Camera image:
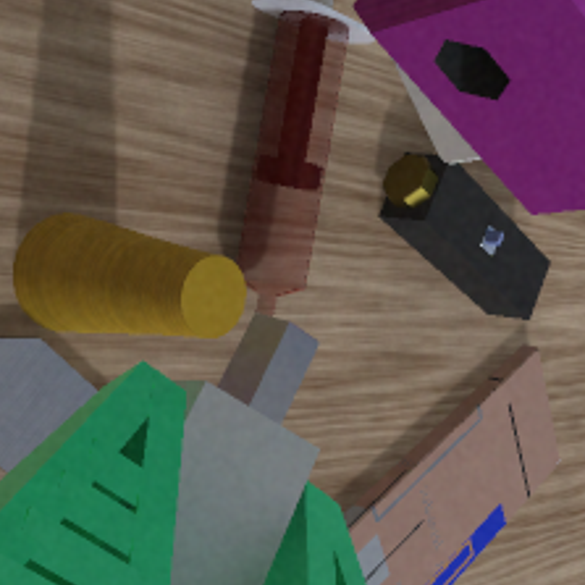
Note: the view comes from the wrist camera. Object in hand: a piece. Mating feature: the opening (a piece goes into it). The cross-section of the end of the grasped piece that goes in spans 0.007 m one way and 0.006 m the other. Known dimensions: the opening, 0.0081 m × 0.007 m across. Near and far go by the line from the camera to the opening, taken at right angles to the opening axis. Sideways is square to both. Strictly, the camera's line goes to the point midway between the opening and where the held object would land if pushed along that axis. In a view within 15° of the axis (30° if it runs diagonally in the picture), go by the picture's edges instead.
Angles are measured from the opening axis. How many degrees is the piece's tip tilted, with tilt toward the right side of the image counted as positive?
-5°
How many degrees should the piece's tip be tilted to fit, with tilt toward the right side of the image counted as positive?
5°
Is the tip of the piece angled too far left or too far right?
Too far left
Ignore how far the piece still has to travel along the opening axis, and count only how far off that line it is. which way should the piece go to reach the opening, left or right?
right
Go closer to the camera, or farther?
Closer.
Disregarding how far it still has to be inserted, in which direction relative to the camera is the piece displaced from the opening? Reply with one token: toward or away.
away
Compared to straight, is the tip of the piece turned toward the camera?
Yes
